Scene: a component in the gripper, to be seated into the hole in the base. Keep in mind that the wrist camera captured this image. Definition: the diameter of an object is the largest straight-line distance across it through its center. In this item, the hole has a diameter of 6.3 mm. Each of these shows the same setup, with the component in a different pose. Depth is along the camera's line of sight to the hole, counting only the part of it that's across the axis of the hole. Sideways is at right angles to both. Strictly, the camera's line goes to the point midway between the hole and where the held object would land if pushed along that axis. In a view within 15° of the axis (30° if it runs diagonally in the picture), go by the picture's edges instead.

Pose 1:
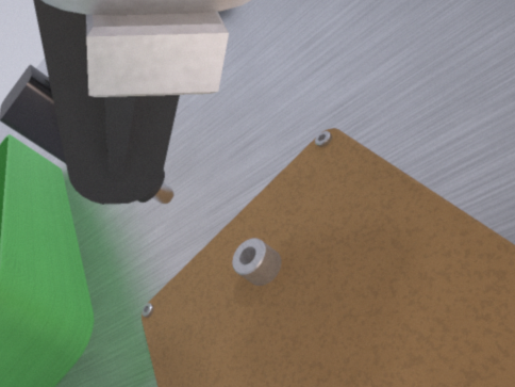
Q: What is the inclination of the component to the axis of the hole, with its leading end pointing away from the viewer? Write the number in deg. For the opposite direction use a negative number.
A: 3

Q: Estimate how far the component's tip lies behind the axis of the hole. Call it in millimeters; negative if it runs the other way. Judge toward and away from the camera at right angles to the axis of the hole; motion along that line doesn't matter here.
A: -2.1

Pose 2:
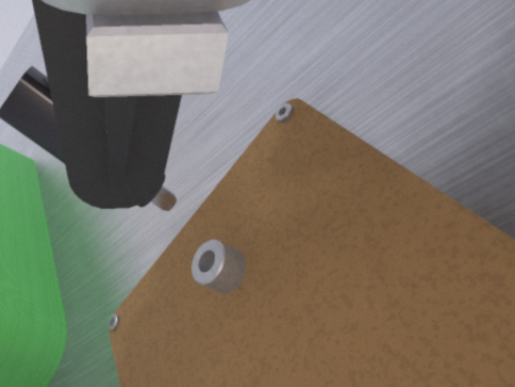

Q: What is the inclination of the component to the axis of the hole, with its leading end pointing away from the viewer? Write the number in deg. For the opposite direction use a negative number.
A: -10

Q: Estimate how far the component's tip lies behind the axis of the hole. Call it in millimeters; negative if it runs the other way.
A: 6.9

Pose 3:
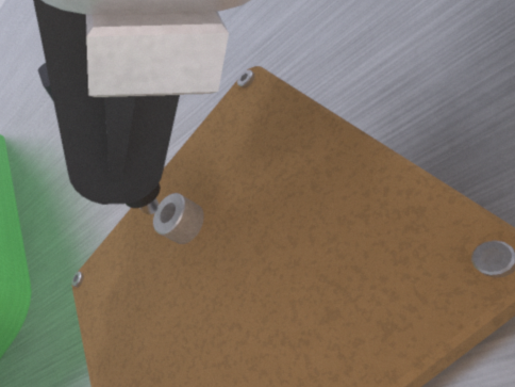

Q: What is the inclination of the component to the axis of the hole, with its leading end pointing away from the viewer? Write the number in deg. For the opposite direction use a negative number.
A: 13

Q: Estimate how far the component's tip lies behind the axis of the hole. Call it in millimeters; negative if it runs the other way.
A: 4.6

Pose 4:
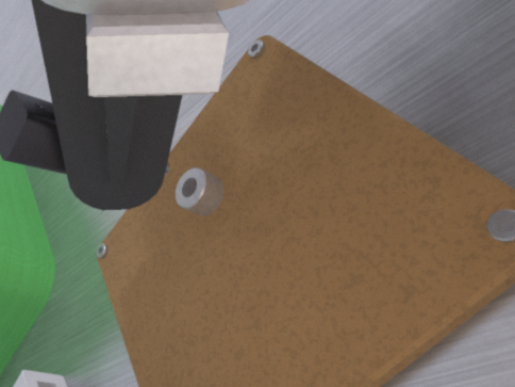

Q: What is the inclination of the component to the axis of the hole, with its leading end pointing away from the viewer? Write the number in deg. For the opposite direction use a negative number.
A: 9

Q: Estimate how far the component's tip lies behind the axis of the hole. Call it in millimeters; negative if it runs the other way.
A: 3.2

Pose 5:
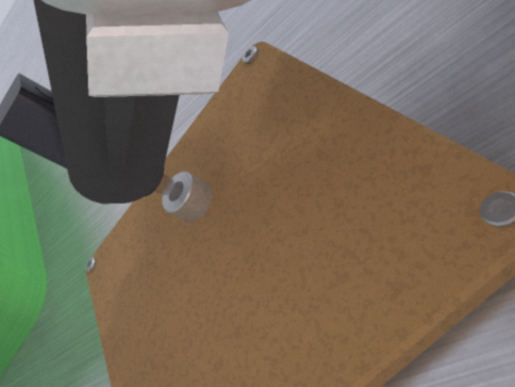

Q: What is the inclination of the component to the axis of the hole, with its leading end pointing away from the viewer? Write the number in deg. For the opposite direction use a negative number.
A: 0

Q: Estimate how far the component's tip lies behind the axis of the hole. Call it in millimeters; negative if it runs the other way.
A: 0.0

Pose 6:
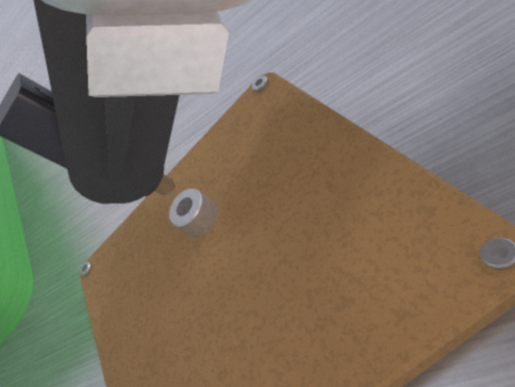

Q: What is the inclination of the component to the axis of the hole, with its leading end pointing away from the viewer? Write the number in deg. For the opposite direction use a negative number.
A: -4

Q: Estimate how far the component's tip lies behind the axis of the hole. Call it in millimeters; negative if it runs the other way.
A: -3.1

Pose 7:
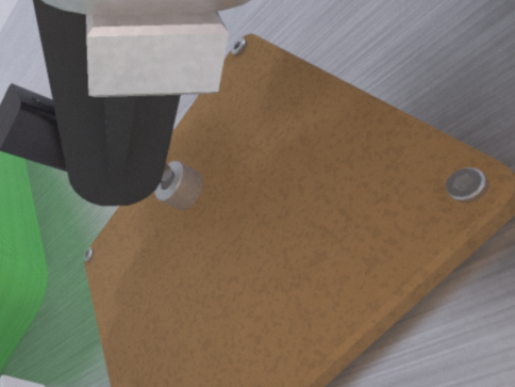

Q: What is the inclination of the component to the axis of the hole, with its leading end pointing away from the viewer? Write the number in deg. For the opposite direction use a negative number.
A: 9

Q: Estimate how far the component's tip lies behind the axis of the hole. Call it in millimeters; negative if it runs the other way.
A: -0.9

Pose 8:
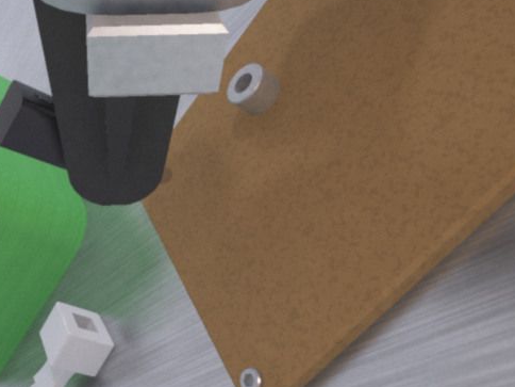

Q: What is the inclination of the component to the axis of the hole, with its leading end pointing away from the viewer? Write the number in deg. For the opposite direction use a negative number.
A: 6
